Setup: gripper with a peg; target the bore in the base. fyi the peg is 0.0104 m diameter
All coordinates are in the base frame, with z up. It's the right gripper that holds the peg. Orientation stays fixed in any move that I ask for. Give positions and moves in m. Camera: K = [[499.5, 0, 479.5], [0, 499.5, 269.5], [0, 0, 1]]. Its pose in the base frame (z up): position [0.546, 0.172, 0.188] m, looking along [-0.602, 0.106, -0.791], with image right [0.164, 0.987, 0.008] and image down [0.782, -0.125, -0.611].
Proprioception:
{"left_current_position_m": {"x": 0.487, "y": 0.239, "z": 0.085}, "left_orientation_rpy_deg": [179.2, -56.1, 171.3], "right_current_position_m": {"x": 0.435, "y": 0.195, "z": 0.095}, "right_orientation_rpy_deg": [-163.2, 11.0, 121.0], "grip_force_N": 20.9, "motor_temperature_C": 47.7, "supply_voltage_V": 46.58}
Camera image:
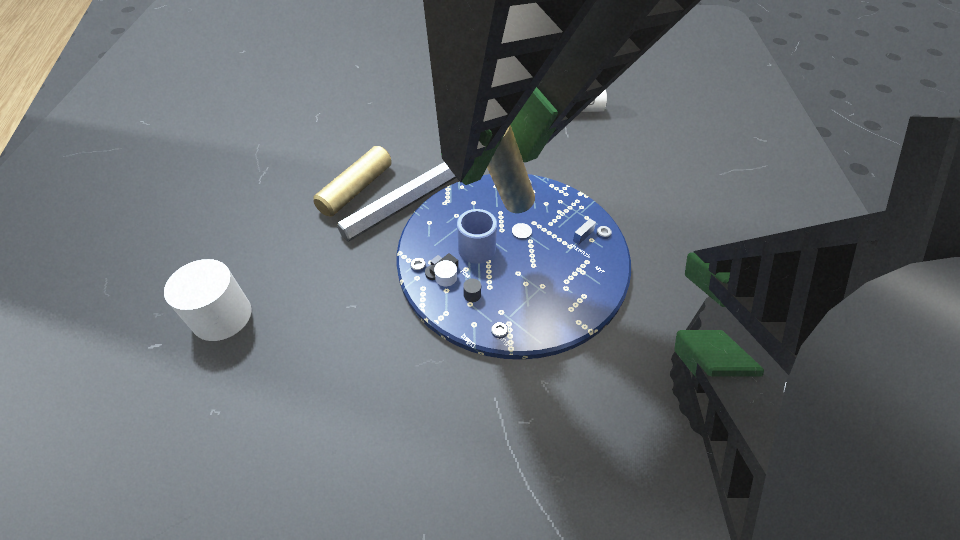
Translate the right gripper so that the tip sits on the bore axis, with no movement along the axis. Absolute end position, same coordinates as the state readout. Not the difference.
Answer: {"x": 0.432, "y": 0.181, "z": 0.095}
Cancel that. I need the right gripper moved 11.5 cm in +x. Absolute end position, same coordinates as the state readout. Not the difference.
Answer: {"x": 0.550, "y": 0.195, "z": 0.095}
